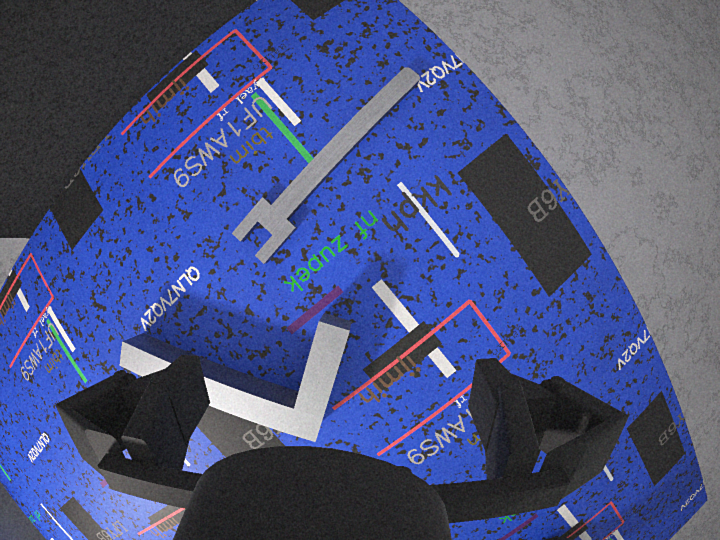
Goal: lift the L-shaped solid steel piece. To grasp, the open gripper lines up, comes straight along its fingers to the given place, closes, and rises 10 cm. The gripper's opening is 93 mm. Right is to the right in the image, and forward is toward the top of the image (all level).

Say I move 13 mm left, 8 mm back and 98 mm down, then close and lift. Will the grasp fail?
Yes.

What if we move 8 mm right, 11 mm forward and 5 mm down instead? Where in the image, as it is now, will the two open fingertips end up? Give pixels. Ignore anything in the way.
(227, 348) and (491, 348)

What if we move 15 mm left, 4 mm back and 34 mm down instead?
(206, 361) and (415, 366)

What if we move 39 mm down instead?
(239, 351) and (447, 353)

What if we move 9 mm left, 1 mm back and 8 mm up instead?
(171, 387) and (450, 396)
